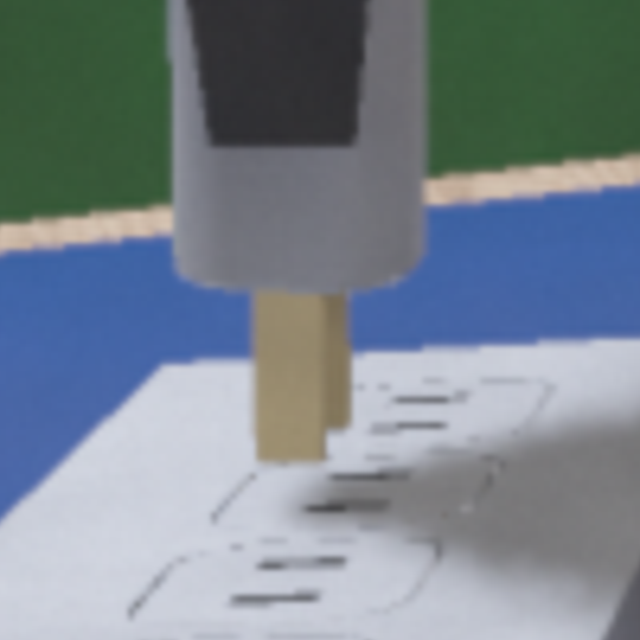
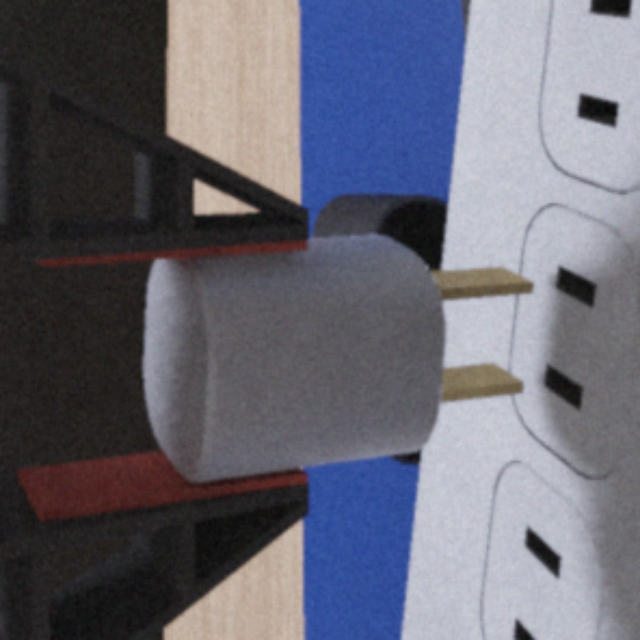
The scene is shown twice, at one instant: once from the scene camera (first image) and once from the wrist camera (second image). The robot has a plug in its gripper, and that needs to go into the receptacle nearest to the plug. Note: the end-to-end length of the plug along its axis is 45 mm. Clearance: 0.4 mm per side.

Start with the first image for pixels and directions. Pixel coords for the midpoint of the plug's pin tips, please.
(303, 446)
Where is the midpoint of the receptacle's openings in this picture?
(358, 491)
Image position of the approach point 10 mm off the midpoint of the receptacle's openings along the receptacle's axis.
(348, 384)
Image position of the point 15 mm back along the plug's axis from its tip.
(301, 286)
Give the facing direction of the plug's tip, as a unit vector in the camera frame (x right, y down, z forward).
[0.02, 0.96, 0.28]
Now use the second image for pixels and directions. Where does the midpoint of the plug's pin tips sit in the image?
(515, 328)
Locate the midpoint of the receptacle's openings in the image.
(569, 336)
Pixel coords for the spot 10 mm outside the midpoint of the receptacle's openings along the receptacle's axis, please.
(496, 338)
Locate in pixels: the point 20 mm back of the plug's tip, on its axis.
(373, 342)
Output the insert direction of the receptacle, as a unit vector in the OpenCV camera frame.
[0.96, 0.04, 0.29]
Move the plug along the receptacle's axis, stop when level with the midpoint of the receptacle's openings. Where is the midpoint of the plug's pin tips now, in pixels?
(547, 328)
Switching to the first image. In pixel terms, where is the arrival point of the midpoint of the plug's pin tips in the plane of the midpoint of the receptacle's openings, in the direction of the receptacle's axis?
(307, 494)
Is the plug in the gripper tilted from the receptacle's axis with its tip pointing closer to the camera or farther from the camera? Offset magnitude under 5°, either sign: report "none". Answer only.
none
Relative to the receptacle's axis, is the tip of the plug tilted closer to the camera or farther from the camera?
Farther
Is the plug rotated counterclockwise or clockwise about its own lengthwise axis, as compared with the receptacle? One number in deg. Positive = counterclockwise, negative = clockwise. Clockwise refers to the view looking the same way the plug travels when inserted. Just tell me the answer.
0
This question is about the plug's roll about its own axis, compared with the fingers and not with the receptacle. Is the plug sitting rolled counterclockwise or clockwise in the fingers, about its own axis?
Clockwise
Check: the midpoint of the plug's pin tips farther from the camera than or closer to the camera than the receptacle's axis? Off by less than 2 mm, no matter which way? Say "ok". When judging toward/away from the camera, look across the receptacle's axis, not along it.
ok
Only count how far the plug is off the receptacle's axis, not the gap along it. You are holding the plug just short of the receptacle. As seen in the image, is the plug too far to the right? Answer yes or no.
No
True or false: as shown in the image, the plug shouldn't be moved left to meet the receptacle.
True
